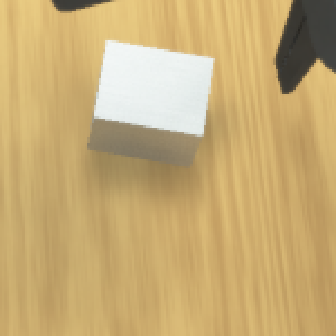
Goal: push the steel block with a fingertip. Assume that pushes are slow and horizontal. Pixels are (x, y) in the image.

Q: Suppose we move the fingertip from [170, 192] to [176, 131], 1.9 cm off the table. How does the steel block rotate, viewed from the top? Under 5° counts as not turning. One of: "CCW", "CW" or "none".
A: CCW
